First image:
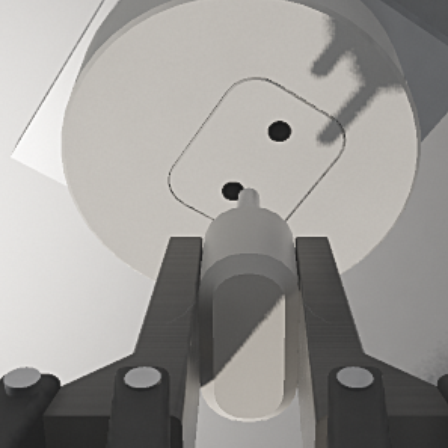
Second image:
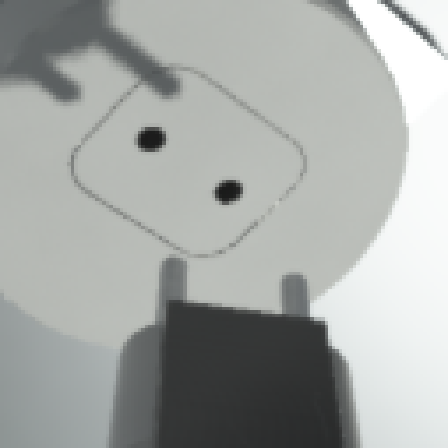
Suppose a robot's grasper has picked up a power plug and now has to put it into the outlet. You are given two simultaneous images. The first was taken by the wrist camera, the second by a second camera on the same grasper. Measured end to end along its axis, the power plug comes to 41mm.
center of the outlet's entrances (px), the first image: [255, 162]
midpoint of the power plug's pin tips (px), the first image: [248, 239]
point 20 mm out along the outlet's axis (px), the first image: [257, 210]
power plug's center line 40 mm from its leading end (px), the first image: [248, 345]
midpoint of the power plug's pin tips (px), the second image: [234, 273]
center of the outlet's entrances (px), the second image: [190, 166]
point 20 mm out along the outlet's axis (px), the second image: [208, 241]
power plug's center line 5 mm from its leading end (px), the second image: [234, 296]
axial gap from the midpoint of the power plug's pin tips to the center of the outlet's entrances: 25 mm
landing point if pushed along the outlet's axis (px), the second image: [208, 175]
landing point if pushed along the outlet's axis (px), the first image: [247, 175]

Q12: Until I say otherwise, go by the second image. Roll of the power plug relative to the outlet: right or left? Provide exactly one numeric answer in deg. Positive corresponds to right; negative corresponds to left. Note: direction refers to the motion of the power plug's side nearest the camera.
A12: -34

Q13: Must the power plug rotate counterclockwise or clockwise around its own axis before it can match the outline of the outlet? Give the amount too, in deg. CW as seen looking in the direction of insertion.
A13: clockwise, 34 deg

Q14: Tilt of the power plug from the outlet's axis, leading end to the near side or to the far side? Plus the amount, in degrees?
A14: far side, 3 deg

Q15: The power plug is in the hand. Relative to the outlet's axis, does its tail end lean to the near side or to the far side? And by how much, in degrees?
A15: near side, 3 deg

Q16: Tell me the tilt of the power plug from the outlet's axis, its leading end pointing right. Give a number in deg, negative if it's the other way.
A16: +10

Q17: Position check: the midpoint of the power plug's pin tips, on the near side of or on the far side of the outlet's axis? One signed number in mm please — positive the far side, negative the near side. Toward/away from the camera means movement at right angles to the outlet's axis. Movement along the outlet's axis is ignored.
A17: +3

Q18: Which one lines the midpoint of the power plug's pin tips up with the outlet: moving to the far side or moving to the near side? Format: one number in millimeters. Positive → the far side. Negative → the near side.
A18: -3

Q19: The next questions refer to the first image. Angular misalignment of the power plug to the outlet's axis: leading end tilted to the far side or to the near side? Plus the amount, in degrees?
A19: far side, 10 deg
